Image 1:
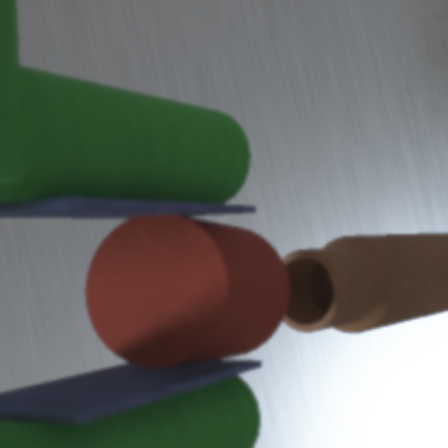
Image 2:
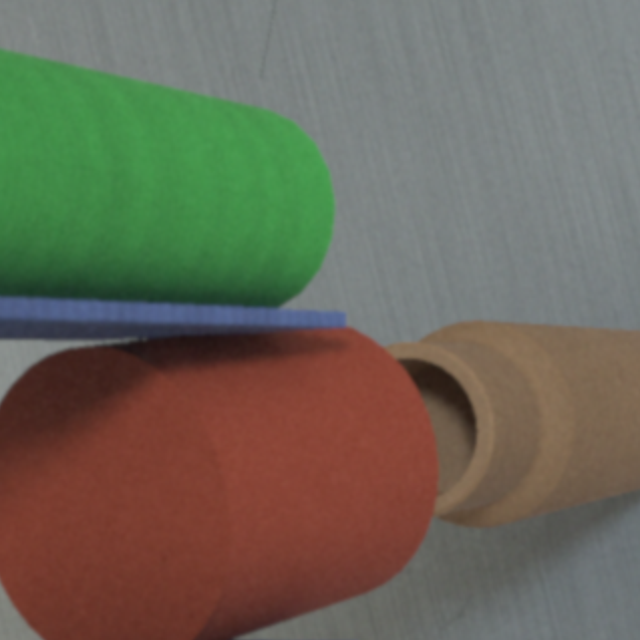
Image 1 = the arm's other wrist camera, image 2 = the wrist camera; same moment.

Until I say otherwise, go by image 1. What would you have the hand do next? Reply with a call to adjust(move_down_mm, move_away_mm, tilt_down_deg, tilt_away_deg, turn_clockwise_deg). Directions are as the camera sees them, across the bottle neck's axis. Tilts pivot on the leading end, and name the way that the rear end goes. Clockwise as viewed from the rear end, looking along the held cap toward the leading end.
adjust(1.4, -1.0, 4, 13, 0)
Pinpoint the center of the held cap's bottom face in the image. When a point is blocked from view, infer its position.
[228, 291]
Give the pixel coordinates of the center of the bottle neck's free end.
[304, 291]
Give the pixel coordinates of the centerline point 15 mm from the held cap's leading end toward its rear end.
[176, 289]
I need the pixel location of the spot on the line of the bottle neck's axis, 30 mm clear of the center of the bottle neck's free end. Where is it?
[176, 308]
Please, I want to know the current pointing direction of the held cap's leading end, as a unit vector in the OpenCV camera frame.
[0.21, 0.08, 0.98]
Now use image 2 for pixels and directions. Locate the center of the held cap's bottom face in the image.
[323, 459]
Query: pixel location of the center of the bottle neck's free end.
[408, 430]
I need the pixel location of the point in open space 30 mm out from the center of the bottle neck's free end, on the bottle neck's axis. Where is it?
[216, 449]
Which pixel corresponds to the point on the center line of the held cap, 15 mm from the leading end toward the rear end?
[165, 495]
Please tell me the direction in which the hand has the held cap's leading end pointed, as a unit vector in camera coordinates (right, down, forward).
[0.43, -0.10, 0.90]
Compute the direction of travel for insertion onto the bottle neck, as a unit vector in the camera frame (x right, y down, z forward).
[0.22, -0.01, 0.98]
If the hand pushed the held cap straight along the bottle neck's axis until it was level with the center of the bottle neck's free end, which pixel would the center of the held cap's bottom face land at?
[423, 447]
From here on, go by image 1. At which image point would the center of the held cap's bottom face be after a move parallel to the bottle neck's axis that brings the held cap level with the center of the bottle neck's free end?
[297, 283]
